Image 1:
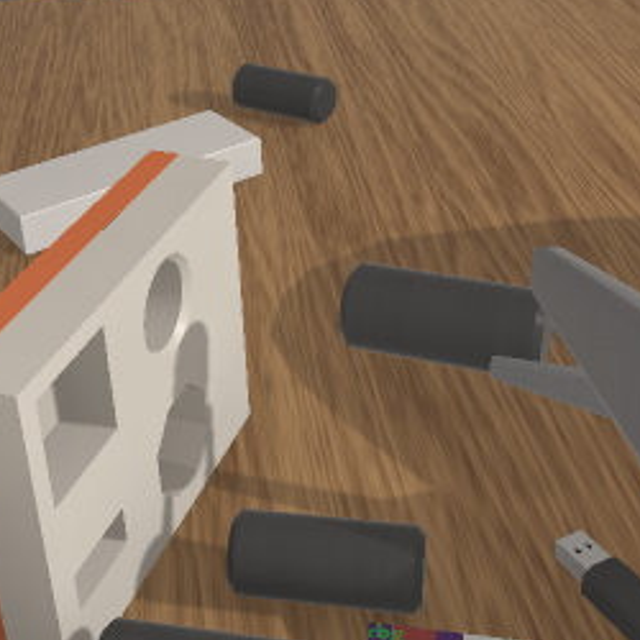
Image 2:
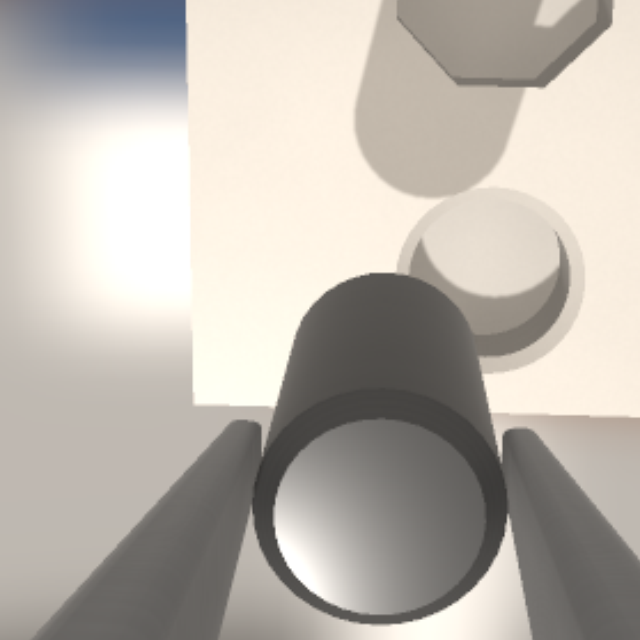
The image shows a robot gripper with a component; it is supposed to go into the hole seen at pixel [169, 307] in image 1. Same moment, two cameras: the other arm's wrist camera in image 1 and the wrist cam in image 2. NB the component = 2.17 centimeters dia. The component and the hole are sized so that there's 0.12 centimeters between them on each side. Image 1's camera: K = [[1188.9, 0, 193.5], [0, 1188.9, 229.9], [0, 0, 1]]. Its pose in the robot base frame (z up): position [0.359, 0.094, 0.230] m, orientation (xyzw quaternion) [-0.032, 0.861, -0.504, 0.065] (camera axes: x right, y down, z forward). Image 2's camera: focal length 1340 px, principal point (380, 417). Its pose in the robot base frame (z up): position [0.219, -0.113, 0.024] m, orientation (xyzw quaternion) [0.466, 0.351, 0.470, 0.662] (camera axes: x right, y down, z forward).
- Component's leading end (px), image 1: (350, 303)
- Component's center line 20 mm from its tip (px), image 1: (429, 316)
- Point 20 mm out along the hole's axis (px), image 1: (241, 320)
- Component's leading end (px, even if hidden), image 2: (384, 359)
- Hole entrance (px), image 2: (490, 282)
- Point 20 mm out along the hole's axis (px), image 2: (500, 315)
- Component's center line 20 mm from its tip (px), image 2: (382, 413)
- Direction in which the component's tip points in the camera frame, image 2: [0.01, -0.32, 0.95]
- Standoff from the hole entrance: 4.3 cm
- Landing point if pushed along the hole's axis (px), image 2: (386, 278)
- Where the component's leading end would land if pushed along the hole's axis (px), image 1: (193, 277)
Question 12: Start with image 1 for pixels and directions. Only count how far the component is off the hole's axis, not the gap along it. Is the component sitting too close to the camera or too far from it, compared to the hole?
Too far
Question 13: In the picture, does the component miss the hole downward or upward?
It misses upward in the picture.
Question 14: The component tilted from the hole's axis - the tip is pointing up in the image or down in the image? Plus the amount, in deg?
0°
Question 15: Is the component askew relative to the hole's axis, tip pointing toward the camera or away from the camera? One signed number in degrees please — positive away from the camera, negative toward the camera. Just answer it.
0
